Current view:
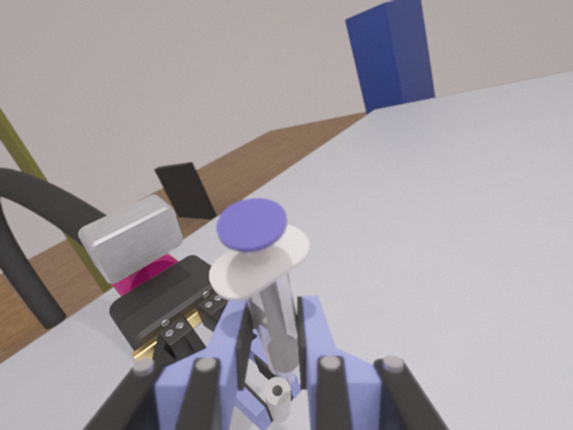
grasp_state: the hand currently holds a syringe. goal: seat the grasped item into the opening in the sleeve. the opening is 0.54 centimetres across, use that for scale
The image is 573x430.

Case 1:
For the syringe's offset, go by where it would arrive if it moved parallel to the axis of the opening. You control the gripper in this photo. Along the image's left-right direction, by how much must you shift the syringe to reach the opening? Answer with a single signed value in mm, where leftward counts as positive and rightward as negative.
+6.8 mm

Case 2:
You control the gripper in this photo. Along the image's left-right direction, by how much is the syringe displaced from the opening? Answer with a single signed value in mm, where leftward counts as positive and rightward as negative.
-6.8 mm

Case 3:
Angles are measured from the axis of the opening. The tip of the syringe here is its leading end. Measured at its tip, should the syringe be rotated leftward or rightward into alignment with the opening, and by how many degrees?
Leftward, 5°

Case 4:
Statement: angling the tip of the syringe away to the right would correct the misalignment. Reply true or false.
false
